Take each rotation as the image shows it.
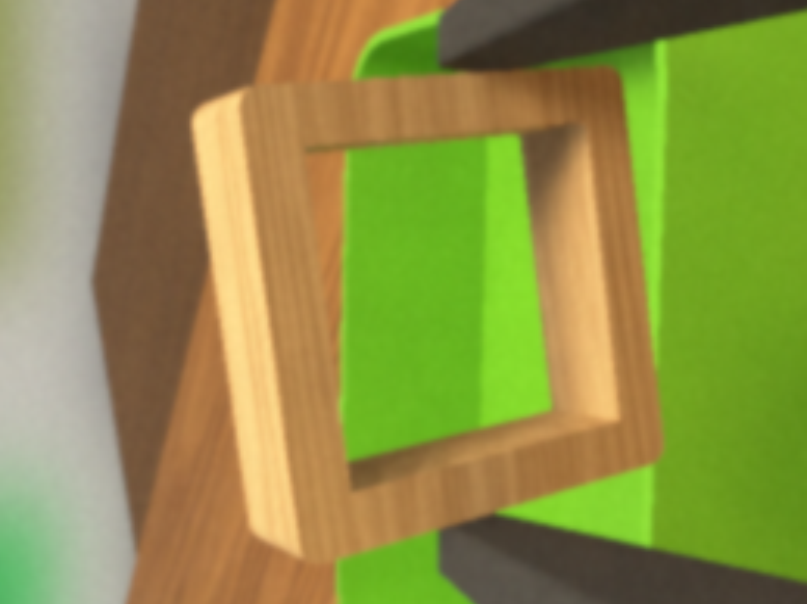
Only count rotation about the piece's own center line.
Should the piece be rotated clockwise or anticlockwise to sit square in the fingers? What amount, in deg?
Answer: clockwise, 8°
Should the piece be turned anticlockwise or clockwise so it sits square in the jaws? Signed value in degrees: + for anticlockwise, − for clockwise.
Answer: -8
